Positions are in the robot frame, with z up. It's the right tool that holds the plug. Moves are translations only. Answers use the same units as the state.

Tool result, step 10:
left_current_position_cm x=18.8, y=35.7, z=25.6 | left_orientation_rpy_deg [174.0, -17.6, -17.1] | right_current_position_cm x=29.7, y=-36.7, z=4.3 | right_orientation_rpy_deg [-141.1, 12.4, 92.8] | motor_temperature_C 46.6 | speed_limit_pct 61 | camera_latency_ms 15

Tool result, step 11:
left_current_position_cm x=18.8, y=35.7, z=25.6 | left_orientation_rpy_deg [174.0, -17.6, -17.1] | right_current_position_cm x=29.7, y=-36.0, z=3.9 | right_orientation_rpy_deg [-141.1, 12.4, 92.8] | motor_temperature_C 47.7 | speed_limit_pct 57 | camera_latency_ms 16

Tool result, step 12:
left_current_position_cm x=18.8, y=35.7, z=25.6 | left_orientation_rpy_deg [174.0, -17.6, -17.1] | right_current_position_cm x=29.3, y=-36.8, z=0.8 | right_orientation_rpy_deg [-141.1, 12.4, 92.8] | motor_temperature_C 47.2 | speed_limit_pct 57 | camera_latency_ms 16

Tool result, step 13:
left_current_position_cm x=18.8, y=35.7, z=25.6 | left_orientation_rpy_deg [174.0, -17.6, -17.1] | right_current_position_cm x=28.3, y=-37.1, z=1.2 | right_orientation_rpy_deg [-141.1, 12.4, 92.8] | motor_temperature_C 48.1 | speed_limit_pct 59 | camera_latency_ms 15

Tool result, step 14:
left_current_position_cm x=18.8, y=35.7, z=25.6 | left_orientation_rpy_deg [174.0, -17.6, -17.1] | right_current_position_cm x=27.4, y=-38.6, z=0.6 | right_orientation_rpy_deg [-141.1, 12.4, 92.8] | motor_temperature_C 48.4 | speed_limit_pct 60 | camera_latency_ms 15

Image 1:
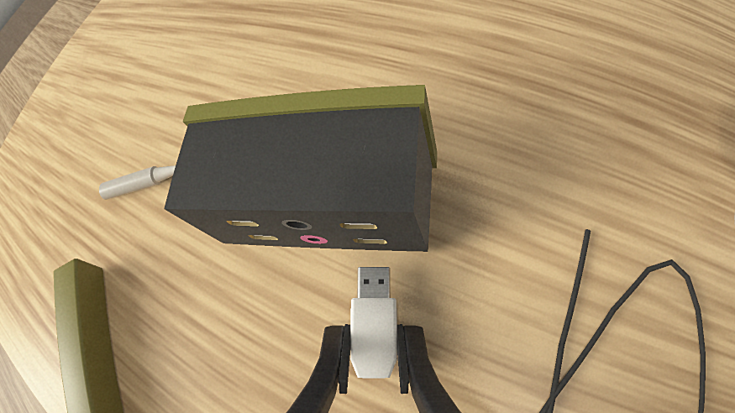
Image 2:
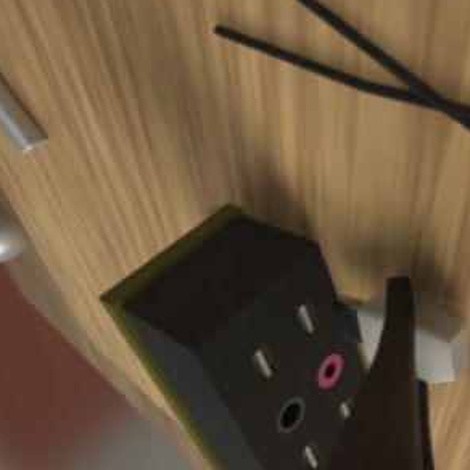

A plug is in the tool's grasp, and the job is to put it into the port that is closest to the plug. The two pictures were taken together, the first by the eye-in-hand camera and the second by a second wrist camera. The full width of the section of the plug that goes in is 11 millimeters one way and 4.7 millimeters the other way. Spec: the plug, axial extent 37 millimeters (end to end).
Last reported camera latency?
15 ms
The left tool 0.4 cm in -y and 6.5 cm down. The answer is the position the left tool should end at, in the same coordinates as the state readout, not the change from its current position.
x=18.8, y=35.3, z=19.1
